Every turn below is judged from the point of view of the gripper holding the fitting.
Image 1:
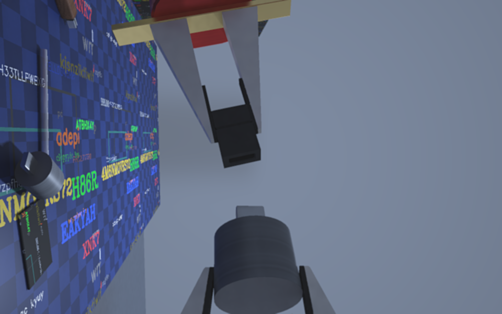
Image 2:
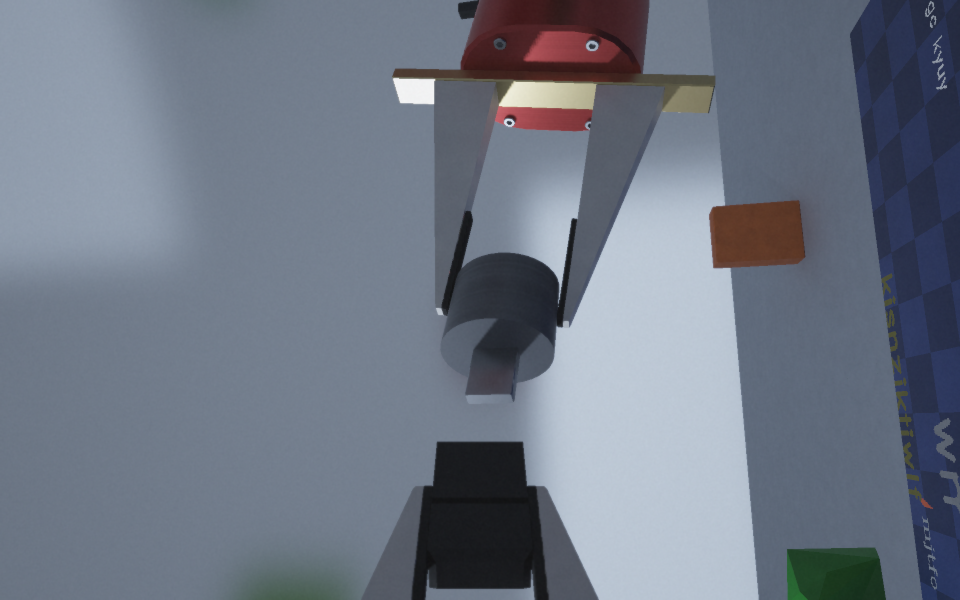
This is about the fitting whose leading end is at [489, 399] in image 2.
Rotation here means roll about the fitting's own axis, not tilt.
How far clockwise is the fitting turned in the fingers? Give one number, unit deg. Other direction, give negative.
8
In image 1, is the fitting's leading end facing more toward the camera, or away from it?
Away
